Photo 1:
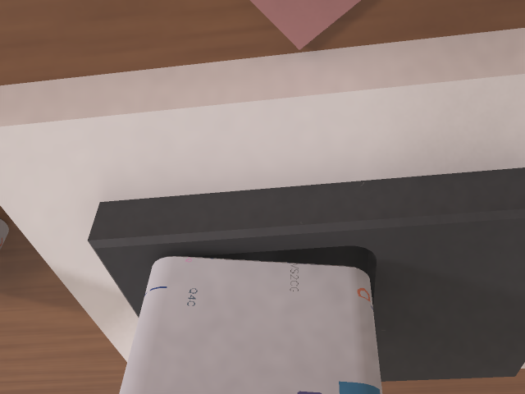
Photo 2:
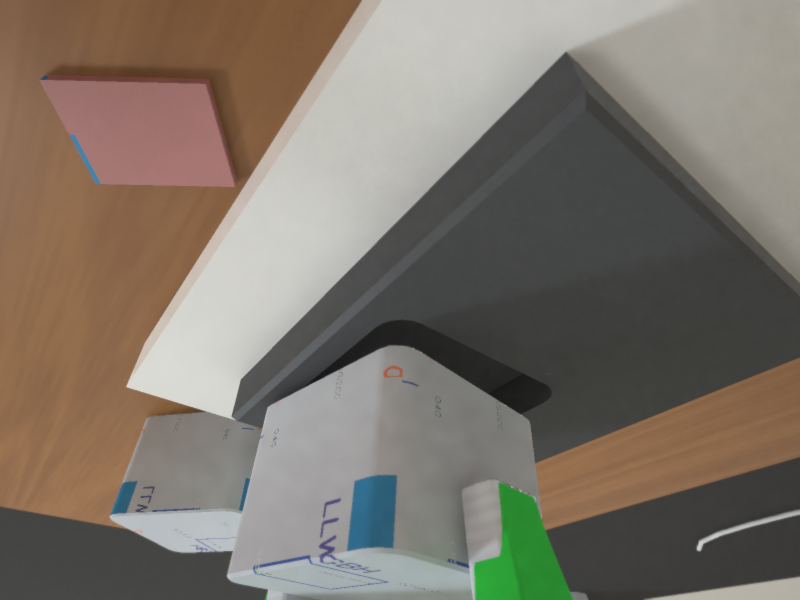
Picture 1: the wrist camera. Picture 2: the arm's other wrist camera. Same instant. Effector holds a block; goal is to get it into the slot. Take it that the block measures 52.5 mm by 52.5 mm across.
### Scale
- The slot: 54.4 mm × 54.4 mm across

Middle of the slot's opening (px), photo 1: [275, 308]
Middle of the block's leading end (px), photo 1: [259, 315]
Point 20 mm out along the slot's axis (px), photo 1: [275, 378]
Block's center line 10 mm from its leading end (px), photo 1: [257, 350]
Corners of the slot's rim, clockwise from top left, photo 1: [153, 258], [378, 243], [370, 346], [202, 353]
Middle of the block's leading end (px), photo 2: [397, 416]
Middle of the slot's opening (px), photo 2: [415, 401]
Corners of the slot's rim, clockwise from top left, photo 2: [276, 410], [395, 311], [563, 393], [428, 459]
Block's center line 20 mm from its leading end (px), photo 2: [393, 494]
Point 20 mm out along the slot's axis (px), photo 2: [416, 476]
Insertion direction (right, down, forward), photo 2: [0.01, -0.76, 0.65]
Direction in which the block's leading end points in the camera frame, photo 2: [0.05, -0.77, 0.63]
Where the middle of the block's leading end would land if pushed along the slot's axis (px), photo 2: [397, 404]
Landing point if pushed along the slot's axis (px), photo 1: [259, 304]
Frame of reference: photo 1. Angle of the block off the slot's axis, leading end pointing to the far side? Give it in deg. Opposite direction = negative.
1
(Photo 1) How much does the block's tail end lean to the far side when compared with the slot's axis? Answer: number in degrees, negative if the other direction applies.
-1
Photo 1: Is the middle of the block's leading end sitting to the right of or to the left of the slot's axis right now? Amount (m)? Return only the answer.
0.0044 m left
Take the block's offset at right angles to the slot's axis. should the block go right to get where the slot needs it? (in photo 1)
yes
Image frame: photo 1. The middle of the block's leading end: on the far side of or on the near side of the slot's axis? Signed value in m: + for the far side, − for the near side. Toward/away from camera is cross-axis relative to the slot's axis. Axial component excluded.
-0.0022
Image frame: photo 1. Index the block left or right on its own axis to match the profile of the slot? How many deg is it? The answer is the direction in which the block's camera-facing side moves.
8° left
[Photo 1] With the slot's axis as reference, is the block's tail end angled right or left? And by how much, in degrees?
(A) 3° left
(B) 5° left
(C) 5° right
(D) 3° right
A
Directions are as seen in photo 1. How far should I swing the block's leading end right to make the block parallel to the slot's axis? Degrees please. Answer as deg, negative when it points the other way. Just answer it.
-3
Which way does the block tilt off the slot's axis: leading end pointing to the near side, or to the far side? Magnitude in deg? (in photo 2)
1° to the near side
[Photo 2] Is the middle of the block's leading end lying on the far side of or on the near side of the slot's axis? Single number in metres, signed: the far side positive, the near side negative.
0.0015
